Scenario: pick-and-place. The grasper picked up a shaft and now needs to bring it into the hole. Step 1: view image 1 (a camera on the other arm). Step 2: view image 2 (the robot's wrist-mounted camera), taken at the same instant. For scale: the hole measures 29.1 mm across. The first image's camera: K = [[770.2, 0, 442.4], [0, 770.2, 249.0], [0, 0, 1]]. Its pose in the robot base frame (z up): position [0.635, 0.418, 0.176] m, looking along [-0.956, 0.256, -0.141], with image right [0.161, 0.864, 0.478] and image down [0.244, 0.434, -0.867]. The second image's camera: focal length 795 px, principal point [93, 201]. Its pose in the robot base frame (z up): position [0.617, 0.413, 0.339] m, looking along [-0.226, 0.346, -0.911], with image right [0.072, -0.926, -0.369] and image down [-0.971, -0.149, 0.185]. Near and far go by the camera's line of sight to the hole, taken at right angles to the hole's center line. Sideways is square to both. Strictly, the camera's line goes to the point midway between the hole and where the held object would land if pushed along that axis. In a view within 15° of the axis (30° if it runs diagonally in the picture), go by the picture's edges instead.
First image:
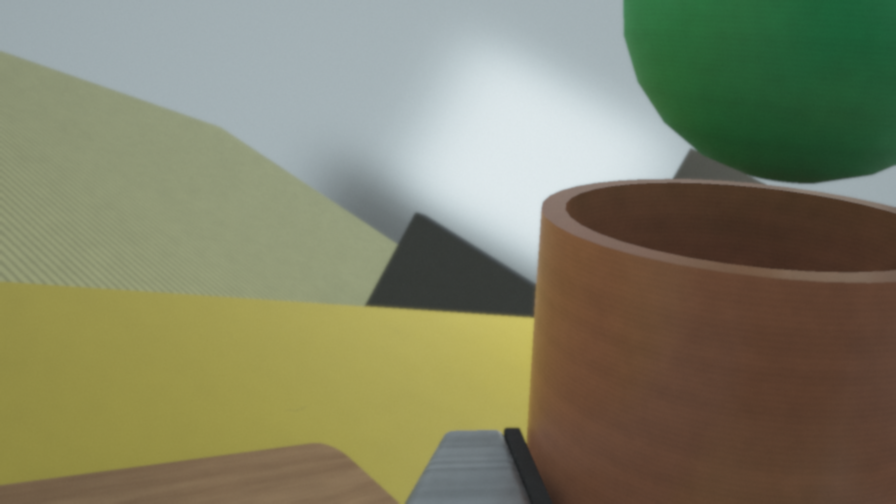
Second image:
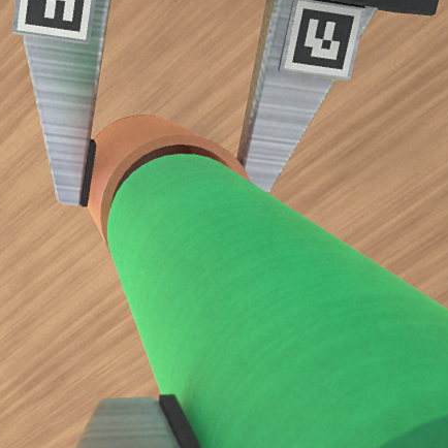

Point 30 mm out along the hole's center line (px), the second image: [215, 249]
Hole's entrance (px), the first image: [744, 217]
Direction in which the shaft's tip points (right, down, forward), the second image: [-0.07, -0.19, 0.98]
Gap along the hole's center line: 3.5 mm
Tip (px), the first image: [781, 176]

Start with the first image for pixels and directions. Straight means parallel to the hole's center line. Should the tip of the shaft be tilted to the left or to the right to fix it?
The tip should be tilted to the right.

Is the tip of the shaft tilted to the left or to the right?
The tip is tilted to the left.
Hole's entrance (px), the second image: [178, 213]
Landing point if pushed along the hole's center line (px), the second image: [167, 210]

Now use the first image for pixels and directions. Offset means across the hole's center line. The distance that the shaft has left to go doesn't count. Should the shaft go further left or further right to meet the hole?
left
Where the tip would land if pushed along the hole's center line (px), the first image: [775, 218]

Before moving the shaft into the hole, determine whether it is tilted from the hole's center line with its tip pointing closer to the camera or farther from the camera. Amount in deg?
Closer, 1 degree

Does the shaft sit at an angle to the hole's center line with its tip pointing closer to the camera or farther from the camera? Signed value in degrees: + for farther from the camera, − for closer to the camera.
-1
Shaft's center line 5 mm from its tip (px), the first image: [793, 114]
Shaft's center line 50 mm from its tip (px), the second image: [228, 286]
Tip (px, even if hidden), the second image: [170, 213]
